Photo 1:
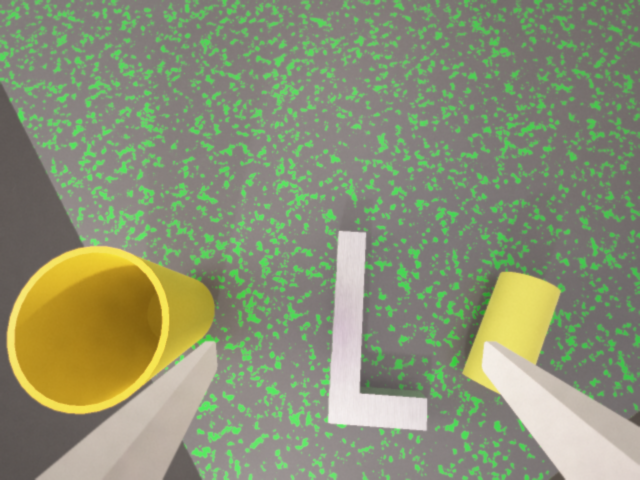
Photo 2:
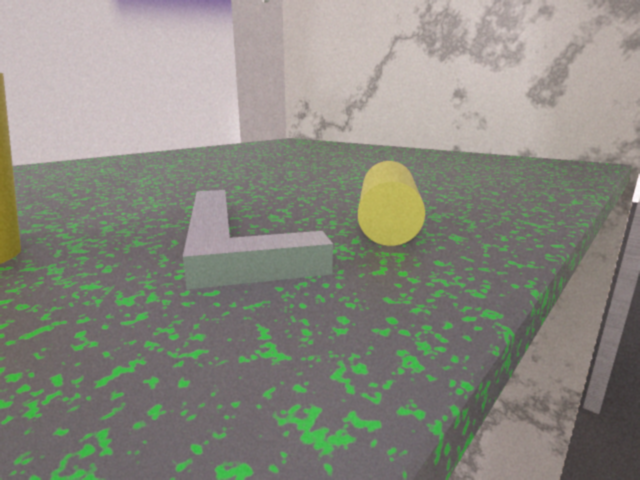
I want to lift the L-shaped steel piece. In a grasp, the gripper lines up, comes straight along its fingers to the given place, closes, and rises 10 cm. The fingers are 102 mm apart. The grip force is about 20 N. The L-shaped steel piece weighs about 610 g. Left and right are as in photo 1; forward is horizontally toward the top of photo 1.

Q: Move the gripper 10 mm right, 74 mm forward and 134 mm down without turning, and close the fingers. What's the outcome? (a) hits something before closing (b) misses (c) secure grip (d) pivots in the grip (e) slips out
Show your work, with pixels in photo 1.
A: Open fingertips: [287, 231] and [404, 231]
Their height above the table: 8 mm
Way in: clear.
The fingers overlap it by 12 mm from their tips.
Width at the pads: 22 mm
Once gripped, the pads press on it head-on.
Weight: about 610 g
Center of mass: [357, 343]
That's more twist than the pads can resist.
Answer: d
